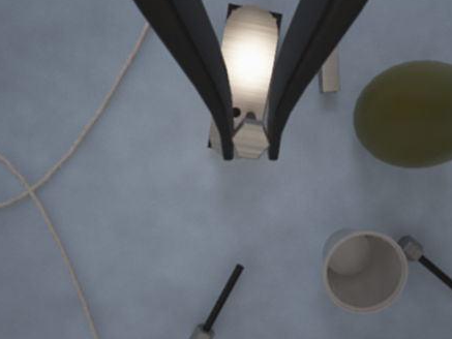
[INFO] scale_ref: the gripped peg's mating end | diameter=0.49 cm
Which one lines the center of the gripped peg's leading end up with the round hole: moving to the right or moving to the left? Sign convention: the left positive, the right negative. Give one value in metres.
+0.0072
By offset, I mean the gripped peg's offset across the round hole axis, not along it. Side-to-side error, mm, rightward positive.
7.2 mm
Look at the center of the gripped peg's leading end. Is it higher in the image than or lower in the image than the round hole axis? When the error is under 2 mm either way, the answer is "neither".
neither
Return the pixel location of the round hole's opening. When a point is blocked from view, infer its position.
[235, 112]
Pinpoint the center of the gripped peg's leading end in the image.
[250, 116]
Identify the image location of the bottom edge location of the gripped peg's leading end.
[250, 122]
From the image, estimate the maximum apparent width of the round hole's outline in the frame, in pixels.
11 px
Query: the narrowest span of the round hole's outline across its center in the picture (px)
10 px
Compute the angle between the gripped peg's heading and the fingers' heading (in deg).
41°
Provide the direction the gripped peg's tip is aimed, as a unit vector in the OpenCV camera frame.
[-0.02, -0.29, 0.96]
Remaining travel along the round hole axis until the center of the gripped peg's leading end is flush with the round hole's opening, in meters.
Hard to tell from nearly end-on: probably 0.0040 to 0.0240 m. A look from the side would help.
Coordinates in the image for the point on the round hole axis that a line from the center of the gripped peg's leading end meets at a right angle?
[234, 115]
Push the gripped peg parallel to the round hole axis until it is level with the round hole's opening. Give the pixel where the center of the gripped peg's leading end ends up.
[250, 113]
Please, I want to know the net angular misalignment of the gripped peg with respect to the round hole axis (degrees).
0°
